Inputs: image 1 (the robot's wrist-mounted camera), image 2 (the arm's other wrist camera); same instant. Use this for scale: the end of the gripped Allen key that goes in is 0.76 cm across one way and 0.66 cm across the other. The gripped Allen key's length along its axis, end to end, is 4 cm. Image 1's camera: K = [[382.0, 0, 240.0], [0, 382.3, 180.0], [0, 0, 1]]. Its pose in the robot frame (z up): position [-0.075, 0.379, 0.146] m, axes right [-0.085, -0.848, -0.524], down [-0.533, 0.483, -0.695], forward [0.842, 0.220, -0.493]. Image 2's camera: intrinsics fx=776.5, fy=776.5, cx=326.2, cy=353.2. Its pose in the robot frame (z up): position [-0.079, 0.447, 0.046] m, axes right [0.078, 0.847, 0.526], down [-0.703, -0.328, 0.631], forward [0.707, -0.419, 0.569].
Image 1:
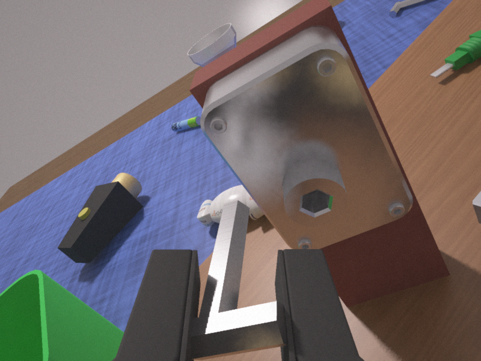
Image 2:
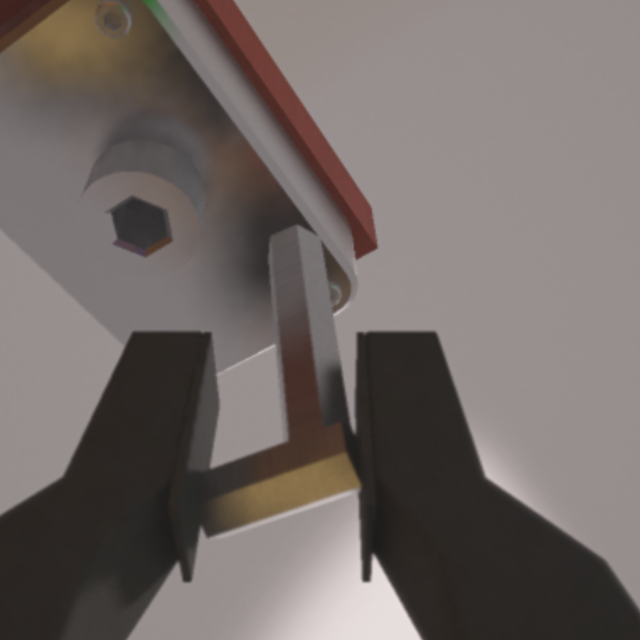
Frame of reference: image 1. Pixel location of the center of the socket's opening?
(315, 203)
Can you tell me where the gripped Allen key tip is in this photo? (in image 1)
(236, 210)
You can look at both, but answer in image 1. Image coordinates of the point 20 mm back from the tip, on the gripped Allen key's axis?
(226, 267)
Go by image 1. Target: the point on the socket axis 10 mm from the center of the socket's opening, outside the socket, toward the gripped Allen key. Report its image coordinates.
(321, 229)
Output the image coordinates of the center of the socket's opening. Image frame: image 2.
(139, 227)
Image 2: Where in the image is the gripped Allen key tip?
(294, 246)
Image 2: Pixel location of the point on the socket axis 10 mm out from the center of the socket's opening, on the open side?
(127, 269)
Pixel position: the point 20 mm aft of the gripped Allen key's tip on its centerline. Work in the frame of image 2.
(306, 351)
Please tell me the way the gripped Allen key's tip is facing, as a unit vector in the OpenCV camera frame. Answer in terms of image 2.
[-0.10, -0.70, 0.71]
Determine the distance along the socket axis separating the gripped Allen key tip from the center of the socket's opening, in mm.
4 mm
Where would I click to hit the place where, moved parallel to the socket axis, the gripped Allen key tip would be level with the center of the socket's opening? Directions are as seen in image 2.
(293, 228)
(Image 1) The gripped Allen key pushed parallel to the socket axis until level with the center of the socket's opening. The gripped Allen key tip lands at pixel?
(236, 199)
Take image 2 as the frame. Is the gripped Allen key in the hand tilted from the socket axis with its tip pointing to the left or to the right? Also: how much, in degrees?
Left, 4°
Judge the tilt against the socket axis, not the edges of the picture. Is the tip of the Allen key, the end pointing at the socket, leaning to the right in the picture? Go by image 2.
No
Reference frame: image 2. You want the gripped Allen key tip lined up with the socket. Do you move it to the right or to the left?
Left
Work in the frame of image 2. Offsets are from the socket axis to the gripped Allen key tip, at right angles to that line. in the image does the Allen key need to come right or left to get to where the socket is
left
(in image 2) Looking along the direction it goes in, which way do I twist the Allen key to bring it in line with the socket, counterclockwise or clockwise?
Twist it 8° counterclockwise.
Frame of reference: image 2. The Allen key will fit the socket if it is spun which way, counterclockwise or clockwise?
counterclockwise
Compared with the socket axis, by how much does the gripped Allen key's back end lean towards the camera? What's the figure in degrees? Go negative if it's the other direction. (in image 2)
-3
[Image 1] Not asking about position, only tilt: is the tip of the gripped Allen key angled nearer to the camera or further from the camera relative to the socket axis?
Further
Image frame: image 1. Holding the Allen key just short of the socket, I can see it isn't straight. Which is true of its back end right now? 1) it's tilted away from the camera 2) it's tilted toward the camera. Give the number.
2
